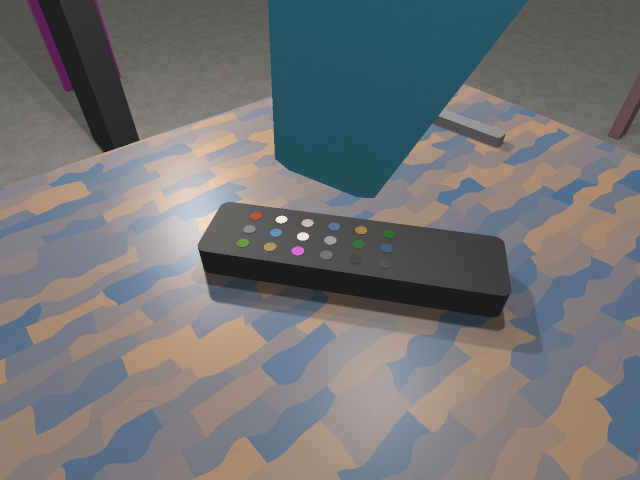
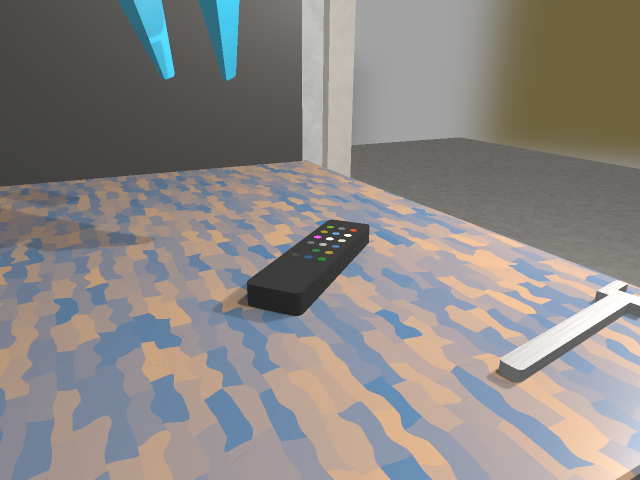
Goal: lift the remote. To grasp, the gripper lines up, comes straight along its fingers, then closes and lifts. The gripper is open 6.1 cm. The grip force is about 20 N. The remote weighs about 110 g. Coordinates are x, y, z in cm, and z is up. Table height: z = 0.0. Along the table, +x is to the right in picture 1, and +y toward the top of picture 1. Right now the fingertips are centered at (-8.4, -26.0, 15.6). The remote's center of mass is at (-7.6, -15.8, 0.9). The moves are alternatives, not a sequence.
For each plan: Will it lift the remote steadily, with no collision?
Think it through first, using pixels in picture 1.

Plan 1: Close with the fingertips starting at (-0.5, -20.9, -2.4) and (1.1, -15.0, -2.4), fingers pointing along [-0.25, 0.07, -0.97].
Open fingertips: (482, 363) and (482, 282)
Their height above the table: -2.4 cm
Way in: a finger hits the table at (512, 259).
Answer: No

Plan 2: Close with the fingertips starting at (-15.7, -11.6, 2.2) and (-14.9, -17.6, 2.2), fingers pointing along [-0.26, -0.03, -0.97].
Open fingertips: (219, 192) and (215, 262)
Their height above the table: 2.2 cm
Way in: clear.
Between the pads: nothing. They close 0.3 cm short of it.
Answer: No
